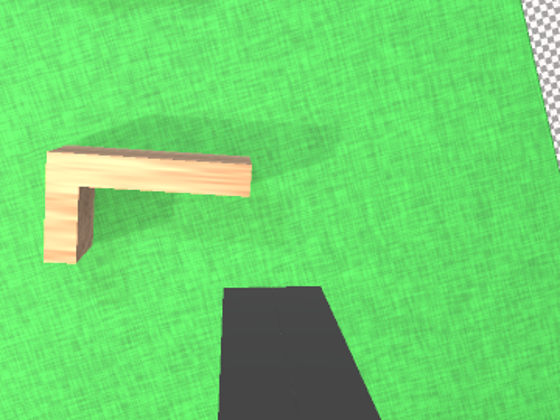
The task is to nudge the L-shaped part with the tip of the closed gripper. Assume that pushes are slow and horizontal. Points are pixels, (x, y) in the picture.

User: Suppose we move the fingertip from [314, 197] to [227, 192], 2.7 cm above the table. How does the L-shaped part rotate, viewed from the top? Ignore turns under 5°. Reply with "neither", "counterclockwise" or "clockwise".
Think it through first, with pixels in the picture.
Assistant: In the picture, it goes mostly left.
The center of mass is at [130, 182]. Projected to the push's height, it's at [126, 186].
The push's line passes through the center of mass.
Pushing left, through the center of mass, slides it with almost no turn.
Answer: neither
